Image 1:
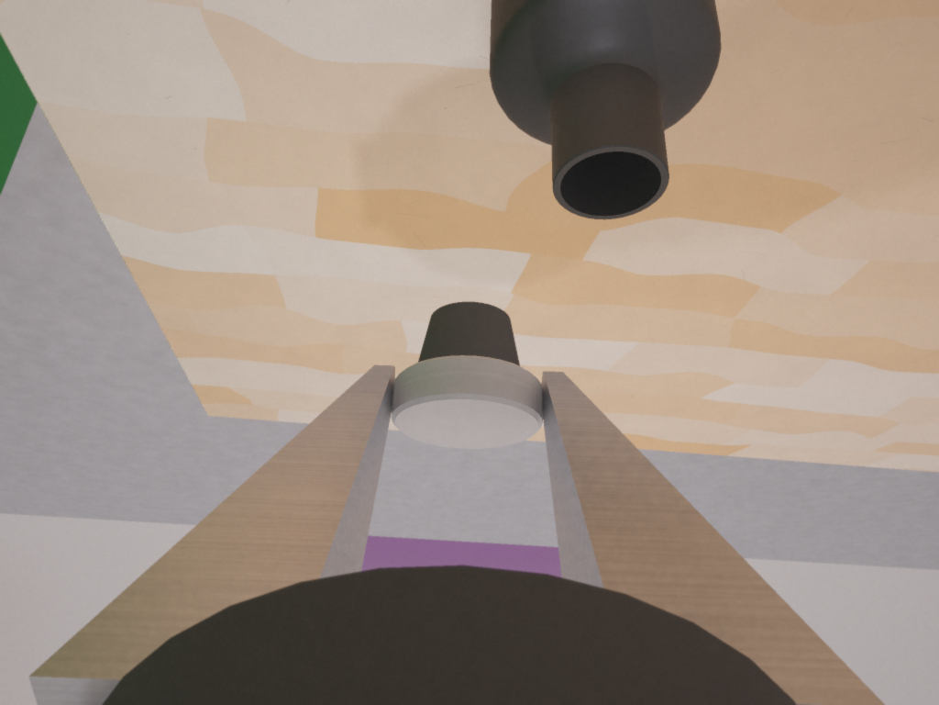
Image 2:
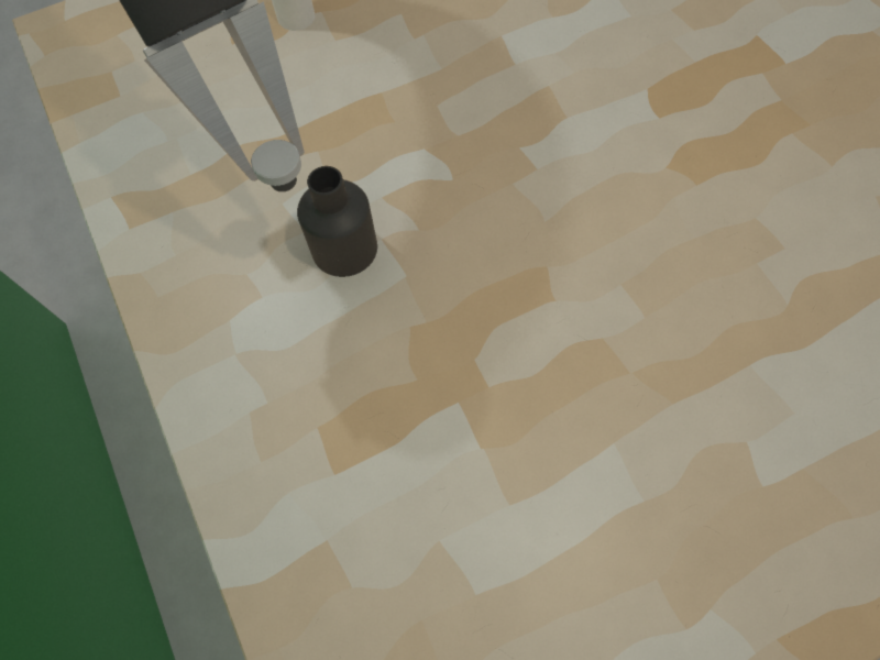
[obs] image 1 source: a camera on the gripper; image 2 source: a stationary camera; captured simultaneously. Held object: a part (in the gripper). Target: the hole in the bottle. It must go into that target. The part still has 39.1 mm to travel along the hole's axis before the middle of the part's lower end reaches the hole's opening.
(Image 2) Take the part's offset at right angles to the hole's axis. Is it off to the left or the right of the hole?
left
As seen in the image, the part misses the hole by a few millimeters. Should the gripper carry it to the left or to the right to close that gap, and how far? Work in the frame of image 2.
To the right, 34 mm
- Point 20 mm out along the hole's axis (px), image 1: (614, 245)
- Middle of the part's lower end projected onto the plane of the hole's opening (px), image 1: (474, 204)
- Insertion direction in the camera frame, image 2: [0.03, 0.42, 0.91]
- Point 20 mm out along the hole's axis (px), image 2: (320, 165)
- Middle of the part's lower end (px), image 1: (470, 321)
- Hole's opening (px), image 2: (324, 179)
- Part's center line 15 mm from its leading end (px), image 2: (279, 169)
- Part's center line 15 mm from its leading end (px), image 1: (468, 372)
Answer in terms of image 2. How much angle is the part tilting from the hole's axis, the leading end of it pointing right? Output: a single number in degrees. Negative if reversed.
0
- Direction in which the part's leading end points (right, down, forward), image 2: [0.03, 0.42, 0.91]
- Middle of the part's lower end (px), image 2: (283, 181)
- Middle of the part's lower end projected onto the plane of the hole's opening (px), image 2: (294, 208)
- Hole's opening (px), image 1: (610, 185)
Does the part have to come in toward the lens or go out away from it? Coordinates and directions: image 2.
out
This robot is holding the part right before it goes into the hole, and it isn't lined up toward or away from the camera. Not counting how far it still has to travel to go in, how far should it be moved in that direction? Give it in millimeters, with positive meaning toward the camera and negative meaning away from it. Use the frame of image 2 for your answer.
-20 mm
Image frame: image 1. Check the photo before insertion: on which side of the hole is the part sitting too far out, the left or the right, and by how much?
The left, 39 mm
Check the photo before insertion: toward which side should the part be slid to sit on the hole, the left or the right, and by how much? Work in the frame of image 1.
The right, 39 mm
